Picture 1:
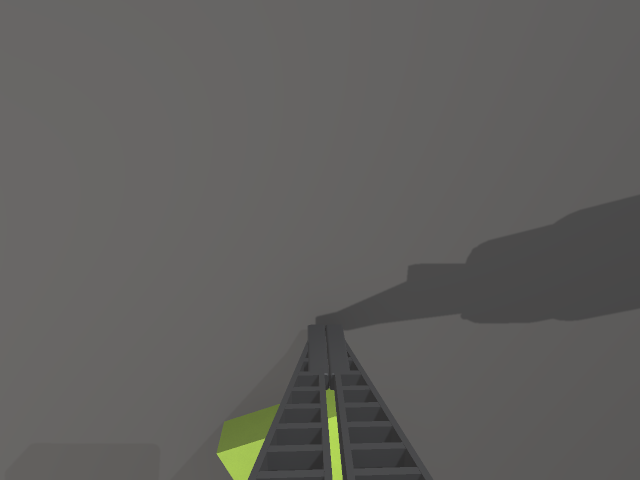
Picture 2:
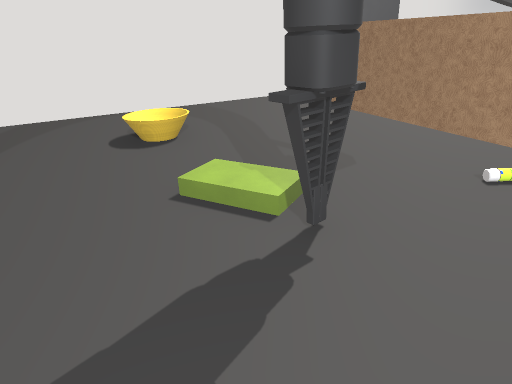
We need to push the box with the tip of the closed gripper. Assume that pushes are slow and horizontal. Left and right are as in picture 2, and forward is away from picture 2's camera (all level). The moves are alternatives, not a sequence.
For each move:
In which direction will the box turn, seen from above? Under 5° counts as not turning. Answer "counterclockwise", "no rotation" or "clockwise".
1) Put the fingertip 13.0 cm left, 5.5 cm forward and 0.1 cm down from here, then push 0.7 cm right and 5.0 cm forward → clockwise
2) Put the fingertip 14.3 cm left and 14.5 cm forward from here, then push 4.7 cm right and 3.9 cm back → no rotation
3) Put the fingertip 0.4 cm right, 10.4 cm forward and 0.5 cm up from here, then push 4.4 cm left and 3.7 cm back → clockwise
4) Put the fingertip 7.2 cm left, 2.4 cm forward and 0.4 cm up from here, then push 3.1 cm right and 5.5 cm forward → counterclockwise
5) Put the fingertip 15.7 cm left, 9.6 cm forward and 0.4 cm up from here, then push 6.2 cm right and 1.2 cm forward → clockwise
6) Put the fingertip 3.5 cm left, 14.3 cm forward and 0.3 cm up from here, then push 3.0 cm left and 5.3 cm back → no rotation
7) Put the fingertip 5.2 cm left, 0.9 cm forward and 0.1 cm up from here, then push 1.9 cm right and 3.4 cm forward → counterclockwise
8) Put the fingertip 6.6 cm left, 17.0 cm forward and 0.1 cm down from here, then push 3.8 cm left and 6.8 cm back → counterclockwise
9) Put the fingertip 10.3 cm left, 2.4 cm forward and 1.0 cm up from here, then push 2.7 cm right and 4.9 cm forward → no rotation
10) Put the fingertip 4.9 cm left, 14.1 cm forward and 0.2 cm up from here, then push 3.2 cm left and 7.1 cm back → counterclockwise
